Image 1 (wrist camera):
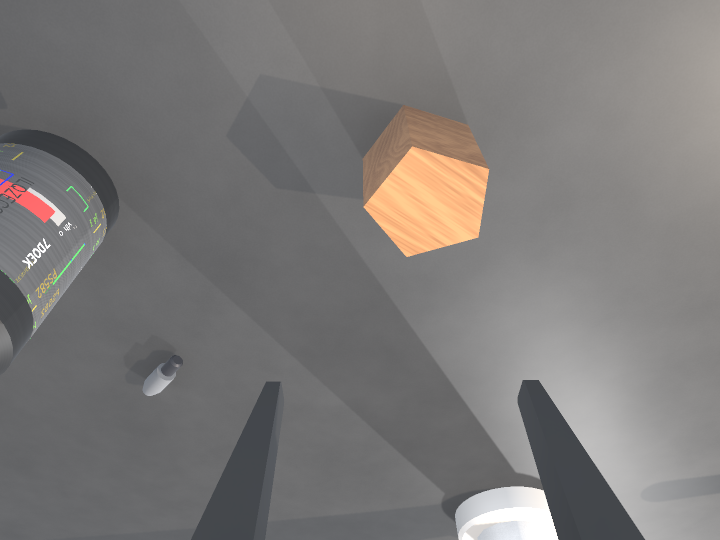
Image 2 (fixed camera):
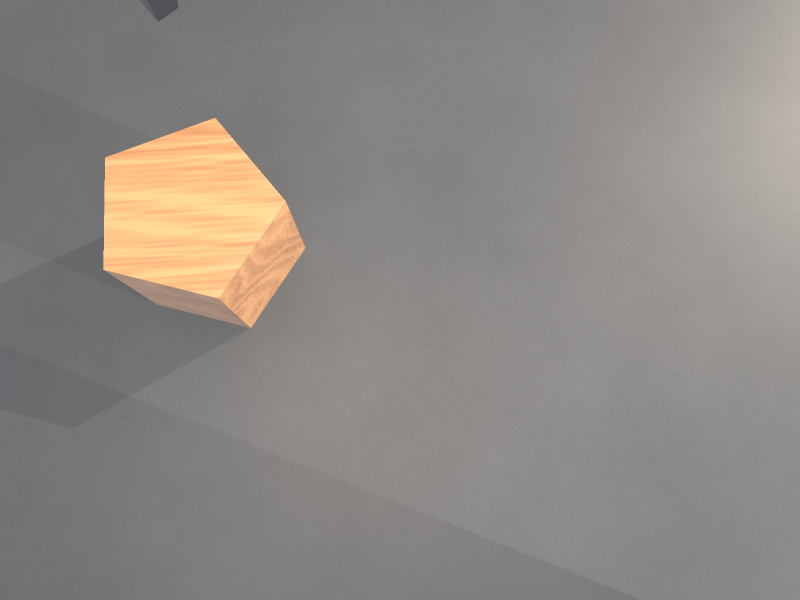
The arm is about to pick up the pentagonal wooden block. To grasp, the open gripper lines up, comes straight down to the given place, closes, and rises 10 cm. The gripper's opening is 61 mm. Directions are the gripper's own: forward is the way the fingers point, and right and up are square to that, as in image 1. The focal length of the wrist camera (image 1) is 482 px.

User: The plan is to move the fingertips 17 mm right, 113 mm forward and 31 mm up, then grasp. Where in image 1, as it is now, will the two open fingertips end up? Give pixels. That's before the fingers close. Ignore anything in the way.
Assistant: (351, 115) and (502, 113)

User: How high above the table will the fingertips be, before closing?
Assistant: 11 mm

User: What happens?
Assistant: It slips out as the fingers close.

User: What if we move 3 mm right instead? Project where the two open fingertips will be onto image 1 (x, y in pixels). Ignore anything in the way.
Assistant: (292, 390) and (530, 389)
